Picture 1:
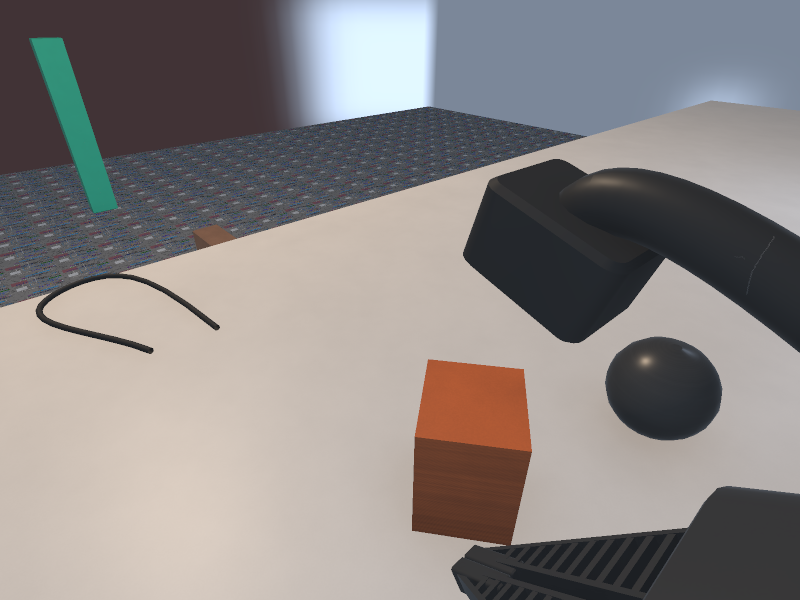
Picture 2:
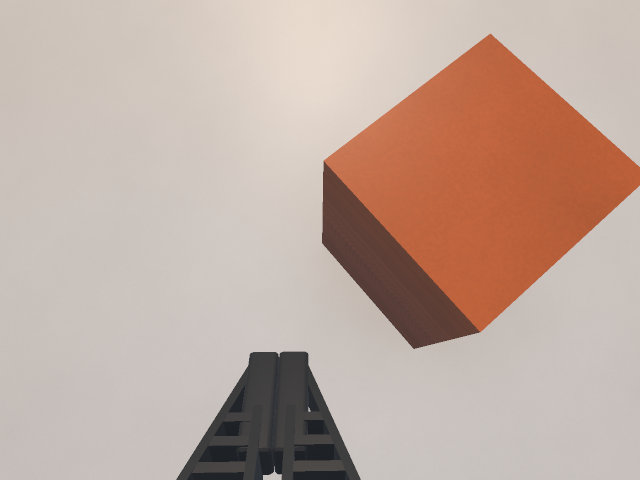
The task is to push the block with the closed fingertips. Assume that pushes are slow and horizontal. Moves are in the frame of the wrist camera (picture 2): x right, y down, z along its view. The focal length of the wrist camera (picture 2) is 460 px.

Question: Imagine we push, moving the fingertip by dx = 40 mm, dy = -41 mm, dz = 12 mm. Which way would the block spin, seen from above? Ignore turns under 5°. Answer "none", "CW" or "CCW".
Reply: CW
